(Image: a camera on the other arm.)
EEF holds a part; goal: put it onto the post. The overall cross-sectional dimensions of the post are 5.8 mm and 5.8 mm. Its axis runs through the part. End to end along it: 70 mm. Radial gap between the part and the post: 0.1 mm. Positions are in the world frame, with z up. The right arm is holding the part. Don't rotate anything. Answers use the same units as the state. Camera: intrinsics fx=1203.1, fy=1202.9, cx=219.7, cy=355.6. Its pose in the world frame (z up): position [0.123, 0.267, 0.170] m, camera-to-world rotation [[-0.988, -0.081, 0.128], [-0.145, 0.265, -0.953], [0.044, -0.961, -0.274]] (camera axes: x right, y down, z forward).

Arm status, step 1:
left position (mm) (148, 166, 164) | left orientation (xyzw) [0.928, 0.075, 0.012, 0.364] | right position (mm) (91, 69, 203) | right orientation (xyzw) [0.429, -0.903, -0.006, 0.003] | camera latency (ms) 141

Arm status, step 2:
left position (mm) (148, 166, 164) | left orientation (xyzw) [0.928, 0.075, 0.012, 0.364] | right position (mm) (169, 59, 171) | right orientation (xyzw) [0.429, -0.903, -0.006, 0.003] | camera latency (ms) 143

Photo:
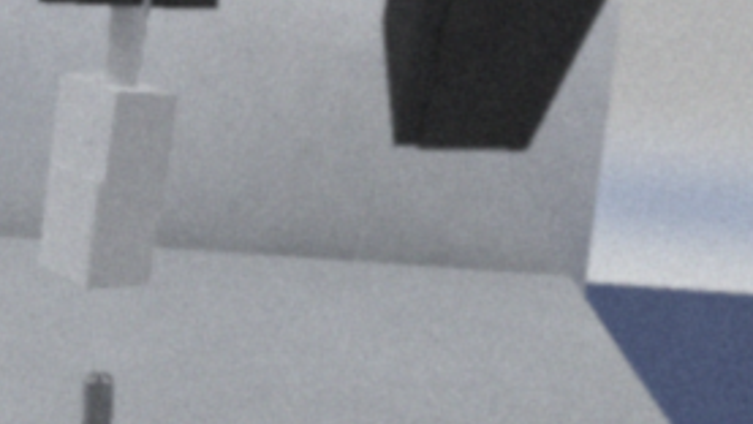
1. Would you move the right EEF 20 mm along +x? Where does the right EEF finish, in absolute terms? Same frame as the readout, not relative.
(189, 59, 171)
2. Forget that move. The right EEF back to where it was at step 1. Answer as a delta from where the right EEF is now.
(-78, 10, 32)
